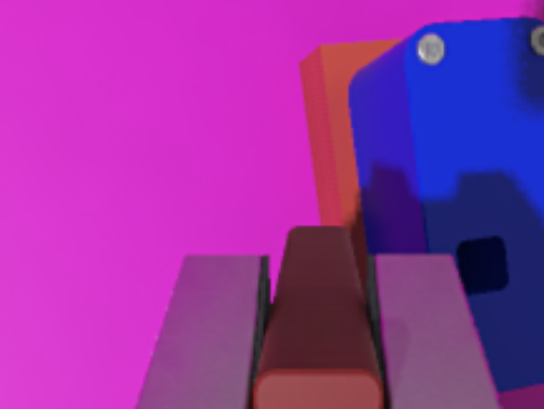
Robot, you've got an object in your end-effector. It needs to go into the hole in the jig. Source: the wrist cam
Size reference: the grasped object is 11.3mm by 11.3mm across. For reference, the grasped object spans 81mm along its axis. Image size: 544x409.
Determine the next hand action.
Tilt the object's rear end 11 deg toward the top of the picture and 18 deg further from the camera, pivoting on its tip. Turn it 6 deg anticlockwise, as seen from its rear end. Shift the object 2.6 mm toward the bottom of the picture and 41.6 mm further from the camera. Then guide it straight in.

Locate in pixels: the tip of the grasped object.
(318, 256)

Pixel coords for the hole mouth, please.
(482, 265)

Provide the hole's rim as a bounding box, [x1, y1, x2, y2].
[455, 234, 509, 297]

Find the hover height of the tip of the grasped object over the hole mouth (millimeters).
15.0

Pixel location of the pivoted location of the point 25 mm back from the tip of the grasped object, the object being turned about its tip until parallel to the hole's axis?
(367, 254)

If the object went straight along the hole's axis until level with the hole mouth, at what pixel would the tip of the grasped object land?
(295, 258)
